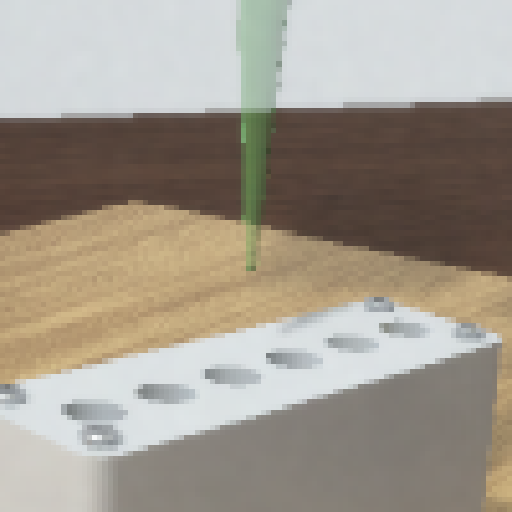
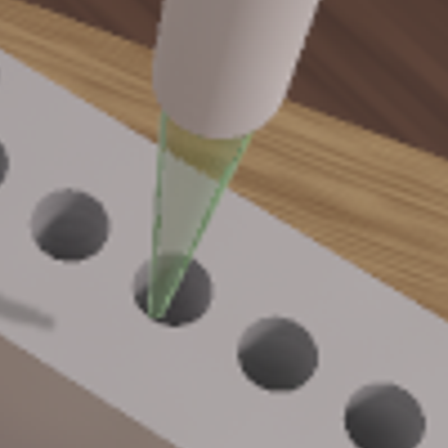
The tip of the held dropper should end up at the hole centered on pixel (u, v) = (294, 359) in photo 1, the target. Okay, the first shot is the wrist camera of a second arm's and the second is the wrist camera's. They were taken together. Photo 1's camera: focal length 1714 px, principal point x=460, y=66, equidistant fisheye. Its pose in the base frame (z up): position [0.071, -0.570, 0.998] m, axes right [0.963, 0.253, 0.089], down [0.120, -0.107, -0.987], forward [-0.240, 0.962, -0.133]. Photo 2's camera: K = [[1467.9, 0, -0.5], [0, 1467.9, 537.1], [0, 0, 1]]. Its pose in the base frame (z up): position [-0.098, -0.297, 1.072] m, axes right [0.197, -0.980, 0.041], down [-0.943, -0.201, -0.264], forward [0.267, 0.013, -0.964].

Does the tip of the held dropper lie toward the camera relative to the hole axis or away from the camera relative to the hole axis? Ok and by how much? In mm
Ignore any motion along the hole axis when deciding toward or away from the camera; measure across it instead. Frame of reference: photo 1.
away, 5.6 mm

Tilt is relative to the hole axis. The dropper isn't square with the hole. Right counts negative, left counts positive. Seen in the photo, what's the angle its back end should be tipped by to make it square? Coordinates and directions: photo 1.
-2°

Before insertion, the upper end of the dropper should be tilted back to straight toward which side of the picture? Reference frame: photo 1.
Right

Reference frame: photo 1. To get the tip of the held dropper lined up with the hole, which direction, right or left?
right

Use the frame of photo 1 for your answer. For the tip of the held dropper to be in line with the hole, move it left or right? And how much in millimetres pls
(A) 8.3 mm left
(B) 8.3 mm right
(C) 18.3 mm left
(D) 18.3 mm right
B

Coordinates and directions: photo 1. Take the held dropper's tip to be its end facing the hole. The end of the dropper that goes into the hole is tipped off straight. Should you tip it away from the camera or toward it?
away

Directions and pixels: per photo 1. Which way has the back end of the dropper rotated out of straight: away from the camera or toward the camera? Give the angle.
Away from the camera, 3°
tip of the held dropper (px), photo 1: x=251, y=269
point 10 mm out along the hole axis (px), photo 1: x=298, y=302
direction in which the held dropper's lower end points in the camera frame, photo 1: [-0.06, 0.99, 0.09]
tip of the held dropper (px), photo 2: x=155, y=311
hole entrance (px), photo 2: x=172, y=289
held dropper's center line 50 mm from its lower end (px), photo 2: x=222, y=64
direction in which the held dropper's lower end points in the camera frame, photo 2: [0.00, 0.23, 0.97]
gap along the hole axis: 13.5 mm
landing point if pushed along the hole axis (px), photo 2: x=139, y=358
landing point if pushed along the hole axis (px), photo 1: x=246, y=345

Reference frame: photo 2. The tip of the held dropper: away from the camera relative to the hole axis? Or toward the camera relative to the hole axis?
toward
